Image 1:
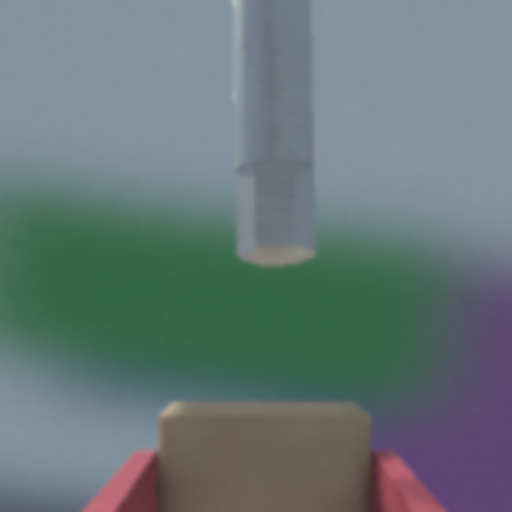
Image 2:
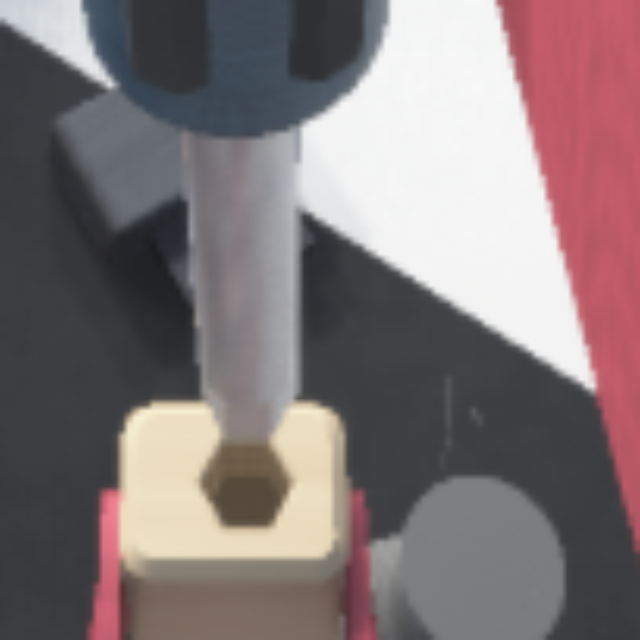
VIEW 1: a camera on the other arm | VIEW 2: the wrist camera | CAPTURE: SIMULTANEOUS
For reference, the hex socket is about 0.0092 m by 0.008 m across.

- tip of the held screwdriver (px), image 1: [276, 258]
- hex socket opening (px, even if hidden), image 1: [276, 406]
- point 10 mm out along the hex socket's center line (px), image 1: [276, 316]
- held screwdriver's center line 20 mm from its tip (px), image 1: [273, 84]
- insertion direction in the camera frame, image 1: [0.00, 1.00, -0.05]
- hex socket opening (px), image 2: [247, 483]
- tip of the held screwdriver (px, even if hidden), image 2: [249, 396]
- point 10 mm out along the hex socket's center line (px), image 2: [247, 447]
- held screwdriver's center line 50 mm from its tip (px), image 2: [241, 150]
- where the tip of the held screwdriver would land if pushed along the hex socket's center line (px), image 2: [247, 459]
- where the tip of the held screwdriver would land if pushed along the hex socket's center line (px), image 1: [276, 408]

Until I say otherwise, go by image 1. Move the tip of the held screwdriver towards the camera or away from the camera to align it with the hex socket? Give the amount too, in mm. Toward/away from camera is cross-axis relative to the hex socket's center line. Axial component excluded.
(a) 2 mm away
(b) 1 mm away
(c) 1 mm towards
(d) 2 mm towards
d

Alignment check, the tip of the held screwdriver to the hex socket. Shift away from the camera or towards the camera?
towards
